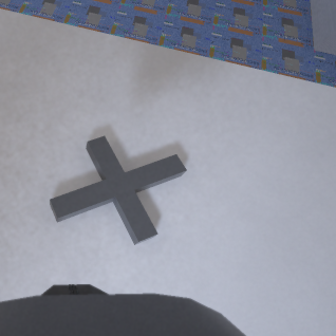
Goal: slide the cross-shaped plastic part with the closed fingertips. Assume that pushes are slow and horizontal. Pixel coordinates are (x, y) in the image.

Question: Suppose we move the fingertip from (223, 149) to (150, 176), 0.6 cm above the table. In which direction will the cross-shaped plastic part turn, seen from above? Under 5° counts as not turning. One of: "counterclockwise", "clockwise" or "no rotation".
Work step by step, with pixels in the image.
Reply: In the image, it goes mostly left.
The center of mass is at (118, 187).
The push's line passes through the center of mass.
Pushing left, through the center of mass, slides it with almost no turn.
Answer: no rotation
